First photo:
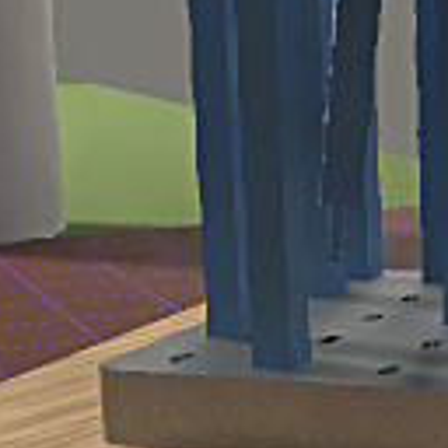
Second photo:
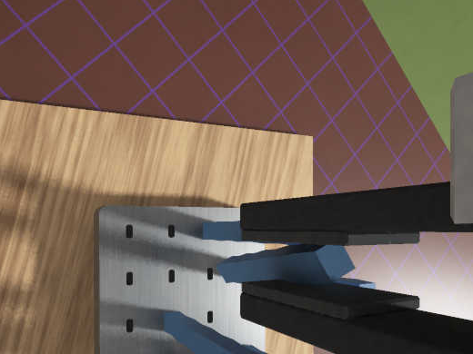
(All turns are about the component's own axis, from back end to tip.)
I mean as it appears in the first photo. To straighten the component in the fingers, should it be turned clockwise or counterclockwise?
clockwise
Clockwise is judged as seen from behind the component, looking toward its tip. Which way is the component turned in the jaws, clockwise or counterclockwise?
counterclockwise
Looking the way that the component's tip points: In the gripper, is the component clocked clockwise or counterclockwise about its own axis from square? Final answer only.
counterclockwise
